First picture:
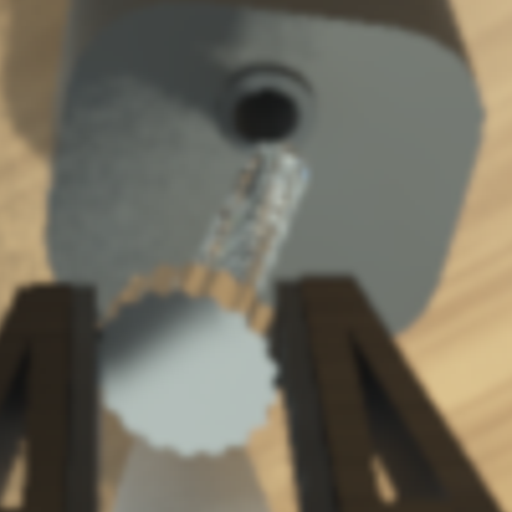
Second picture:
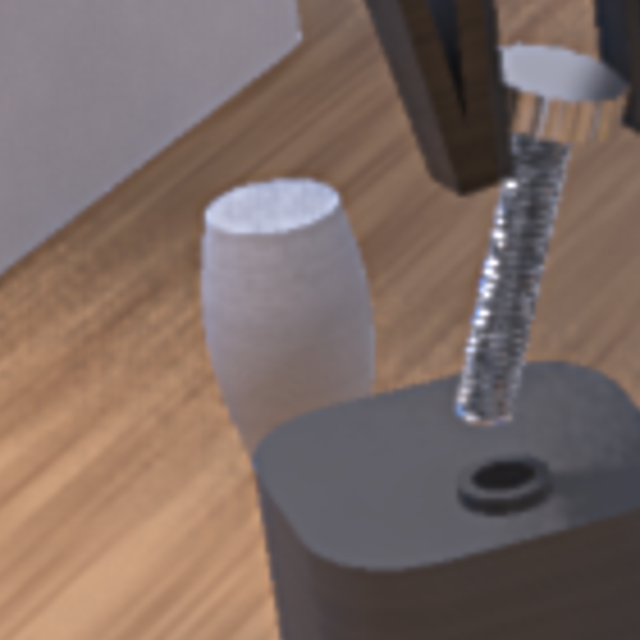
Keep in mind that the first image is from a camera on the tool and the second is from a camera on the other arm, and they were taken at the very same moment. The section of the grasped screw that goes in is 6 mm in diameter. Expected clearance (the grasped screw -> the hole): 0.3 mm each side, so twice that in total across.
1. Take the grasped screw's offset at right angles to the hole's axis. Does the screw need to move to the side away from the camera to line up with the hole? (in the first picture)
No

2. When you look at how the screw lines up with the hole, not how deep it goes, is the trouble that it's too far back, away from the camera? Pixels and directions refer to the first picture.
Yes

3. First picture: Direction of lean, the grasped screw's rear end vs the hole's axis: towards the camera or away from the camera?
Towards

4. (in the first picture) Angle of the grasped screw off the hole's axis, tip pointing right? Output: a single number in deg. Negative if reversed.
+14

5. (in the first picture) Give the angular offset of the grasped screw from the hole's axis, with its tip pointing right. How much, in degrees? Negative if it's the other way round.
+14
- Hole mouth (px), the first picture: (266, 117)
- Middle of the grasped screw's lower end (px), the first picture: (276, 170)
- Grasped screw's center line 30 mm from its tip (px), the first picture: (205, 325)
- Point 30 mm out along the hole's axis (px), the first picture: (289, 308)
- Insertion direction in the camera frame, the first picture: [0.06, -0.50, 0.87]
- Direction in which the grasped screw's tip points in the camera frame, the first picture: [0.32, -0.35, 0.88]
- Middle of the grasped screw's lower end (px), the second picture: (483, 413)
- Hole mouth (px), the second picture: (502, 476)
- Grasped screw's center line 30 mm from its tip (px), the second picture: (540, 144)
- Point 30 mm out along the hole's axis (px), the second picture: (471, 207)
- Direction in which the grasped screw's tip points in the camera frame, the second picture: [-0.17, 0.88, 0.44]
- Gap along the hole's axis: 0.68 cm
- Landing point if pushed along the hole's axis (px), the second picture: (490, 471)
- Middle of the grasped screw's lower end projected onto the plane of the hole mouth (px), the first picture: (271, 132)
